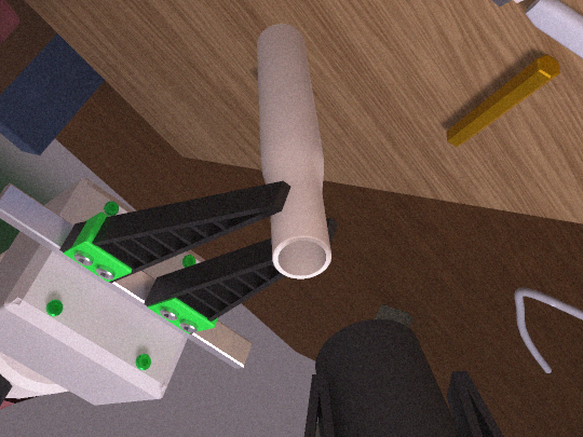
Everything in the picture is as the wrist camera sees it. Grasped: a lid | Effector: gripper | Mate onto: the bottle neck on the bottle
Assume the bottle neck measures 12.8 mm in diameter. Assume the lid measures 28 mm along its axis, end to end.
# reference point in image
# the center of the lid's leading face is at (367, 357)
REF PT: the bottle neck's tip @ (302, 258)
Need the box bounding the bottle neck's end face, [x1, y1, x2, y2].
[272, 236, 331, 279]

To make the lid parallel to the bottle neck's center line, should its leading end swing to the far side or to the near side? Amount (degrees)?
3 deg to the near side

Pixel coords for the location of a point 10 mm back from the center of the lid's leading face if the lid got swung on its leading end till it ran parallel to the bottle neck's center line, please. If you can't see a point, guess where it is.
(376, 406)

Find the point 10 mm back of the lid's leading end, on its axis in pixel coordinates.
(383, 403)

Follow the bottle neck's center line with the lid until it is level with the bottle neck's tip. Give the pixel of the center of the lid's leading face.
(348, 255)

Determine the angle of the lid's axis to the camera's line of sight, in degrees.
50

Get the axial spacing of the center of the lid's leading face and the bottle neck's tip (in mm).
26

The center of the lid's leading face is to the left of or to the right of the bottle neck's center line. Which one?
right

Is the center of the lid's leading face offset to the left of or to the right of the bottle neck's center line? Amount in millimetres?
10 mm right

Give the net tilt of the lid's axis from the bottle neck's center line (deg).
8
